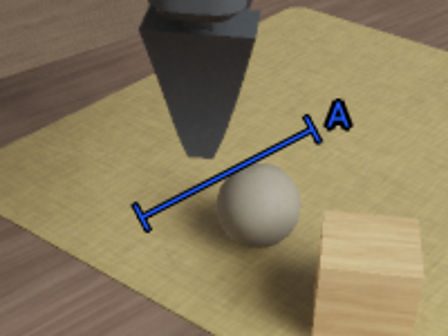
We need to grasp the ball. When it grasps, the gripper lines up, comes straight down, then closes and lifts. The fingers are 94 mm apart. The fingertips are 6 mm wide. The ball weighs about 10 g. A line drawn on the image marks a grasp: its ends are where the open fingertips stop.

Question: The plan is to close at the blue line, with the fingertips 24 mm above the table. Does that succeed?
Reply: No
